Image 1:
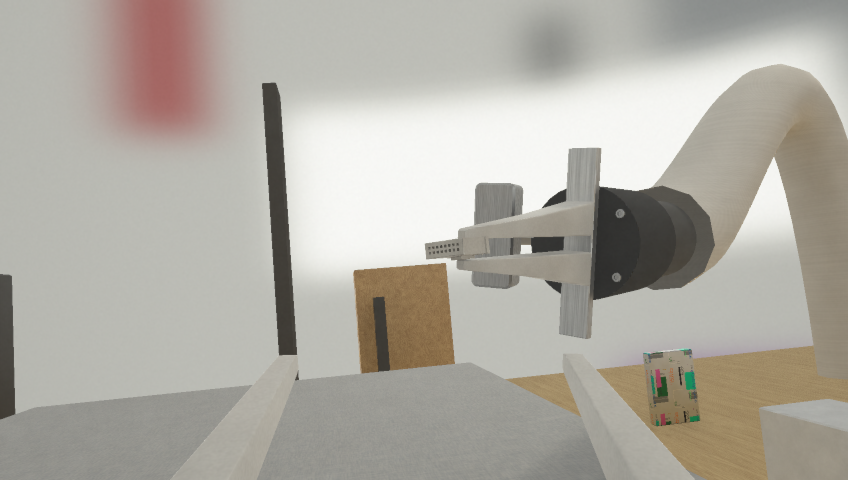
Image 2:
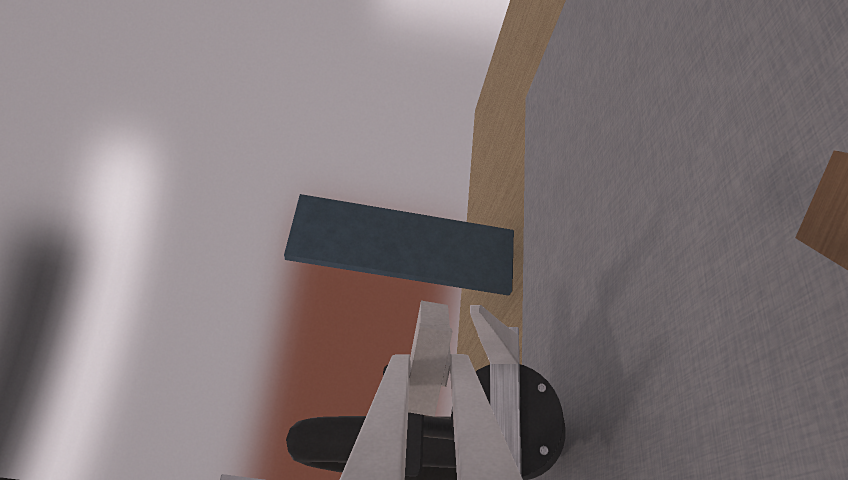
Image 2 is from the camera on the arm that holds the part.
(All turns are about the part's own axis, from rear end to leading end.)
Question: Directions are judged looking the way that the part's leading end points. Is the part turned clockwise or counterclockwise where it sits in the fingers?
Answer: clockwise
